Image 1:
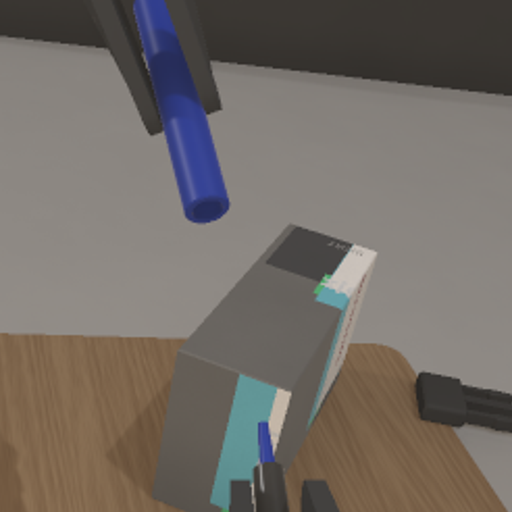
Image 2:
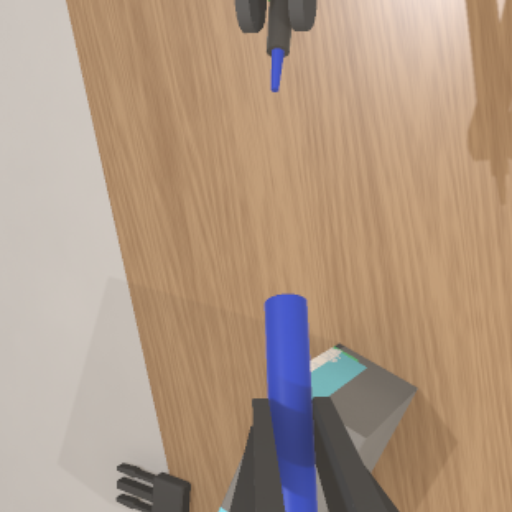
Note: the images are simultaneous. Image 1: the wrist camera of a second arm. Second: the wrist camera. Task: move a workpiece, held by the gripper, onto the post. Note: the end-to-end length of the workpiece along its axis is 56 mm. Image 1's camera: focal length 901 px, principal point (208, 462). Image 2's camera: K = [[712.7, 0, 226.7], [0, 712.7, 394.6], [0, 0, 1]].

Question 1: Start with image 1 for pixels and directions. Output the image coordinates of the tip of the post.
(263, 423)
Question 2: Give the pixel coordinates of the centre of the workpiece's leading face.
(207, 210)
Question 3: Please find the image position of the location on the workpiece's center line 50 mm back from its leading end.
(159, 26)
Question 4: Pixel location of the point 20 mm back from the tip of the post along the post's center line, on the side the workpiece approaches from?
(253, 335)
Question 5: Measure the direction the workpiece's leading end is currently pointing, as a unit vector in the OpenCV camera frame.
[0.22, 0.93, -0.31]
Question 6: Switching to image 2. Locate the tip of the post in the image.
(274, 90)
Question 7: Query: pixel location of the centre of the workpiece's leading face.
(285, 301)
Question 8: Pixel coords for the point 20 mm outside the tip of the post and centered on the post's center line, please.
(268, 171)
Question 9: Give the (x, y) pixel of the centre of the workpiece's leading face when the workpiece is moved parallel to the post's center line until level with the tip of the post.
(302, 84)
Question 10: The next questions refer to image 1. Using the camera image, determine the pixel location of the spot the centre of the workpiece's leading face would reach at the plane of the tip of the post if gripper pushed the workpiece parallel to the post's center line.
(225, 422)
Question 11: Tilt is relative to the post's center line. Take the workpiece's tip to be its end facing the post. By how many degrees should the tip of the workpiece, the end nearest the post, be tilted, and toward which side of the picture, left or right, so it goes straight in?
8.1° to the left
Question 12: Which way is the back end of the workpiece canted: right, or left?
It's canted left.
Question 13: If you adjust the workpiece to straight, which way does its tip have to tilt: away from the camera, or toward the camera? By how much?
Toward the camera, 9.6 degrees
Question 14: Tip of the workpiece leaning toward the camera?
No
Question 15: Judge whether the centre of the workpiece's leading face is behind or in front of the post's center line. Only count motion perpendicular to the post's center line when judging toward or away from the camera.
in front
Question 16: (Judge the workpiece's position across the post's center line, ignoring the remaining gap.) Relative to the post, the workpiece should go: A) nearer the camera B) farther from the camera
B
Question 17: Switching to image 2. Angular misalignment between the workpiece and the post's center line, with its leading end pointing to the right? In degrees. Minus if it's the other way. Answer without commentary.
-6.1
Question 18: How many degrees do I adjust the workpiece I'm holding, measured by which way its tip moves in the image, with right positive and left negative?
6.1°
